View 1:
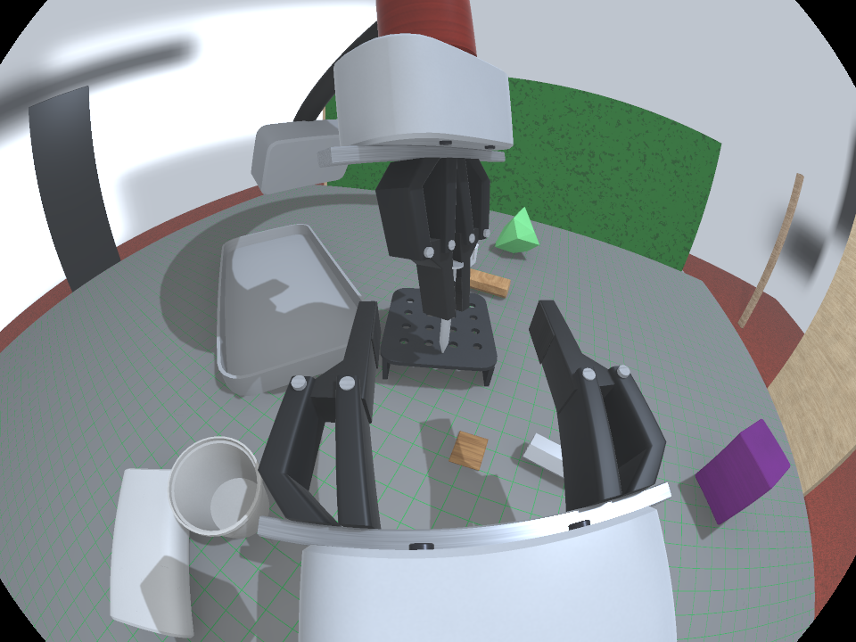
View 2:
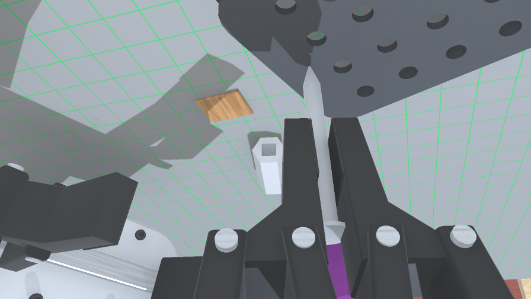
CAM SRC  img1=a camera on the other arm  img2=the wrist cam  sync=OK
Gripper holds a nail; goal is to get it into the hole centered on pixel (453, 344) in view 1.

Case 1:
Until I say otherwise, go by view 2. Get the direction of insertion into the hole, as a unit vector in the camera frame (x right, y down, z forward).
[0.02, -0.85, 0.53]
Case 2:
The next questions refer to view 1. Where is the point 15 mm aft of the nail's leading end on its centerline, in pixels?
(445, 331)
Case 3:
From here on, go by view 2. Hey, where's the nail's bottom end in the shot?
(309, 67)
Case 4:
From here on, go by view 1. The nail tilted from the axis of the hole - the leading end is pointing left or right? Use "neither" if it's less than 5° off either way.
neither
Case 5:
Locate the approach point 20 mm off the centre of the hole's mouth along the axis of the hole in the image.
(457, 318)
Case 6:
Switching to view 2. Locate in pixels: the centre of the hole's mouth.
(342, 67)
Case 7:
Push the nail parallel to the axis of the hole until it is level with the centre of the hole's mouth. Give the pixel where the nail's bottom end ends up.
(309, 66)
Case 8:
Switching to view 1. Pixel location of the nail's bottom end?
(442, 352)
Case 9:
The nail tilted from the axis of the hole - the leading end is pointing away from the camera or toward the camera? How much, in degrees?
4° toward
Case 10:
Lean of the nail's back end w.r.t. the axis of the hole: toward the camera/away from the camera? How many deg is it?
4° away
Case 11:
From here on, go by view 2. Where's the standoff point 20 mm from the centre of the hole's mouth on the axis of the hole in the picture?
(348, 118)
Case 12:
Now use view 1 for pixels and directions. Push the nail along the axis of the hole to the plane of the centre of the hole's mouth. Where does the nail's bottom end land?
(442, 352)
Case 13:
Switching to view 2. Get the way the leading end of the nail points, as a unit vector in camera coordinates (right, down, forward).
[-0.02, -0.82, 0.57]
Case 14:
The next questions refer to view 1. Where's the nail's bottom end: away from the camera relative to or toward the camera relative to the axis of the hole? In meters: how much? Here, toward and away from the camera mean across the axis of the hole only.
0.0088 m toward
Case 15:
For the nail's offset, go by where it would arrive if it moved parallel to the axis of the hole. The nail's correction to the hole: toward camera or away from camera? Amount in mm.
Away from camera, 8.8 mm.
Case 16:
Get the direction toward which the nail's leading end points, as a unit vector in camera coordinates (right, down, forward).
[-0.04, 0.83, 0.55]
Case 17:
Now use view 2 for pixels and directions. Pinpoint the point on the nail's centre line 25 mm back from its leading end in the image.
(316, 130)
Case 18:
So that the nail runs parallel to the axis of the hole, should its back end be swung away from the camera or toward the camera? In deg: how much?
3° away
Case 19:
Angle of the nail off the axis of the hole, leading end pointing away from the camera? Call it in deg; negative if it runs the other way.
+3
